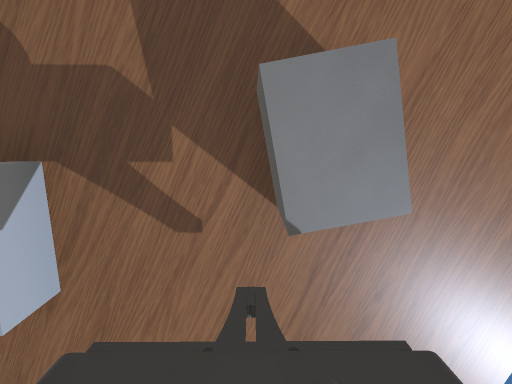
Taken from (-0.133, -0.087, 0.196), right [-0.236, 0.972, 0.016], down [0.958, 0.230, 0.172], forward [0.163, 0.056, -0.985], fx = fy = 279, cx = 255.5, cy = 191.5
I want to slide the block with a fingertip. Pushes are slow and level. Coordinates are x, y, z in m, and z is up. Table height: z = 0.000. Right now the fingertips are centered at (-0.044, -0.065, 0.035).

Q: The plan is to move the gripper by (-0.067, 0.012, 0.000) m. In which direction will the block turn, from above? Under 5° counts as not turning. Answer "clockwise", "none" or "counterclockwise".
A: none

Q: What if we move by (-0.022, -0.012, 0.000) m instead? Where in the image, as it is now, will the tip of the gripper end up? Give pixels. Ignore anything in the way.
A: (240, 256)

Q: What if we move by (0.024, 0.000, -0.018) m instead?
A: (243, 310)

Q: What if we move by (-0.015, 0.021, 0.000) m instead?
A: (289, 278)
